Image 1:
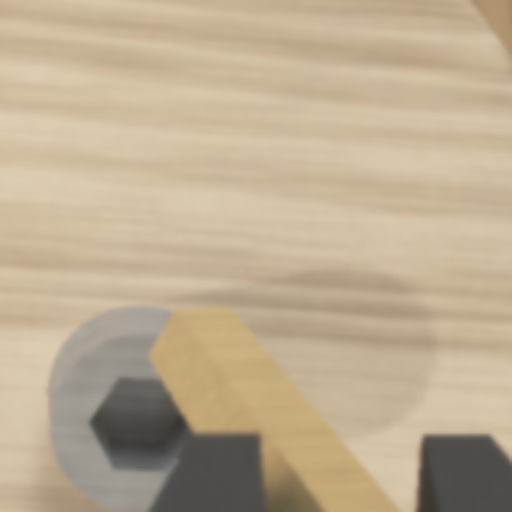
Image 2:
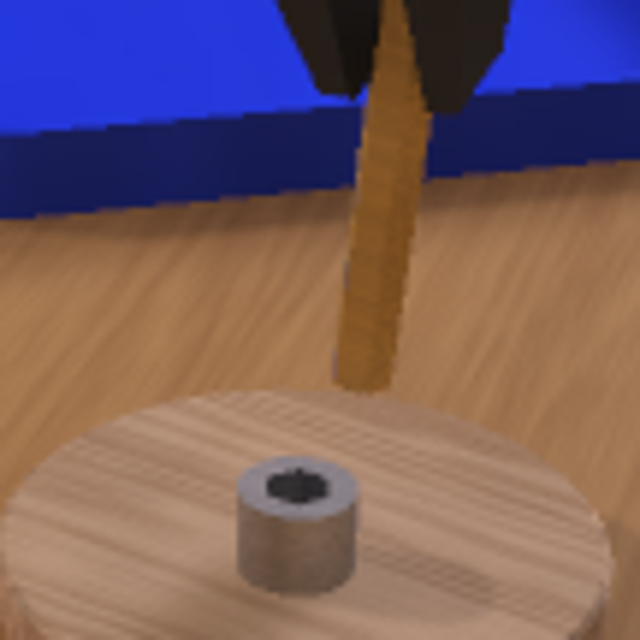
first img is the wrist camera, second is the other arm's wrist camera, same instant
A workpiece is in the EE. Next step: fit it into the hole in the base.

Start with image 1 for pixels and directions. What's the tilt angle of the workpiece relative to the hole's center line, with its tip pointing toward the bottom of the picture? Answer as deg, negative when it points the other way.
-1
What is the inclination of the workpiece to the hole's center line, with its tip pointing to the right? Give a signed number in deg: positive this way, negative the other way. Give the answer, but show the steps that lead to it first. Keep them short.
Tip at (201, 353)
20 mm back along its center line: (270, 448)
If it were straight, that would be at (233, 443)
The difference has a component of 37.4 px to the right
At about 20.71 px/mm, that's 37.4 / 20.71 = 1.8 mm
Its back end leans asin(1.8 / 20) = 5° that way, so its tip points to the left
So: -5
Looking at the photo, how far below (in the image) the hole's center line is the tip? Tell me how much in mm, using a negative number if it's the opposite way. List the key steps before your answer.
Tip at (201, 353), hole at (143, 425)
Gap along the axis ≈ 9.0 mm
Pushed straight in, it lands at (189, 320)
Its miss has a component of 103.5 px toward the top of the picture
Scale that way ≈ 16.29 px/mm
Offset = 103.5 / 16.29 = 6.4 mm
So: -6.4
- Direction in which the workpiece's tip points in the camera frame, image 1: [-0.19, -0.28, 0.94]
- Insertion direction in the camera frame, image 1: [-0.10, -0.27, 0.96]
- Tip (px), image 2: (360, 379)
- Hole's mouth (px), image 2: (298, 487)
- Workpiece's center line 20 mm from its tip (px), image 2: (388, 183)
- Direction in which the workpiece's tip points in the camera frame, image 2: [-0.13, 0.76, 0.64]
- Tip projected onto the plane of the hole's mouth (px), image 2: (355, 464)
